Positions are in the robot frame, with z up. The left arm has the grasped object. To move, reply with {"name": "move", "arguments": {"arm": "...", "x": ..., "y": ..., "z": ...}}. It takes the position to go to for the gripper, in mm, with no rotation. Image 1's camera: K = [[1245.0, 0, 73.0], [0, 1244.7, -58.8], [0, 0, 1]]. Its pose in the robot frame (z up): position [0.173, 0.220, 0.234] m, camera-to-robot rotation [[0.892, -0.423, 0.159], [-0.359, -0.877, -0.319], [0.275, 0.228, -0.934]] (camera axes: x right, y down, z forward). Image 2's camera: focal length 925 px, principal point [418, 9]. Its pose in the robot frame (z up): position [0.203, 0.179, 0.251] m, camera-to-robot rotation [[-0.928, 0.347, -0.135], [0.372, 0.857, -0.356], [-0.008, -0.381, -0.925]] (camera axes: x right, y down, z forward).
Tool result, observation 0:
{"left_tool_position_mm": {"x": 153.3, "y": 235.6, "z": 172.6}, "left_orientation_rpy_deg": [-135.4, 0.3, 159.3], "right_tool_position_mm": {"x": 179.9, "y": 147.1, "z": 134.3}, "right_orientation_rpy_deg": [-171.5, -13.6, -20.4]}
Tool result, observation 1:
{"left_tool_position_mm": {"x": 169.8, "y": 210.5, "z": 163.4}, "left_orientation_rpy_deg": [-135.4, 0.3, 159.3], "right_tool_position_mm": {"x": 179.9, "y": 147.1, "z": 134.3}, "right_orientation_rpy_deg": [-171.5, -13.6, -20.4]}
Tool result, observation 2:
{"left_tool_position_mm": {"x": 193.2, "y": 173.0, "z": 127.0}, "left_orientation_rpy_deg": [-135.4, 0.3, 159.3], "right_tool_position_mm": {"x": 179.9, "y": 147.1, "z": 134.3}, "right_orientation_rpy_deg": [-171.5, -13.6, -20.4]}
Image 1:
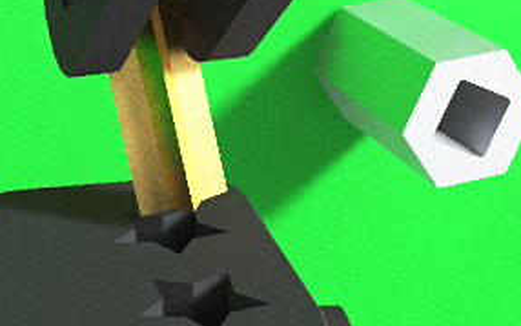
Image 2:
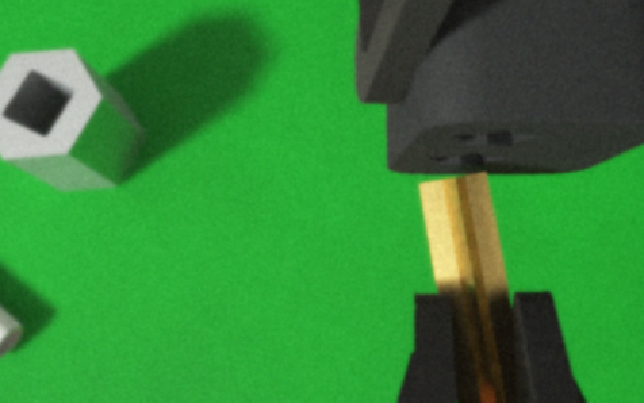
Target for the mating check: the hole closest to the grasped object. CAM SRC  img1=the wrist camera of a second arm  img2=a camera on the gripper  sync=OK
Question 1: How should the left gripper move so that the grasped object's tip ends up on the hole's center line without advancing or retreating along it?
{"name": "move", "arguments": {"arm": "left", "x": 191.5, "y": 173.8, "z": 128.7}}
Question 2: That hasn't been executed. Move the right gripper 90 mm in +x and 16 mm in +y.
{"name": "move", "arguments": {"arm": "right", "x": 269.9, "y": 163.1, "z": 134.3}}
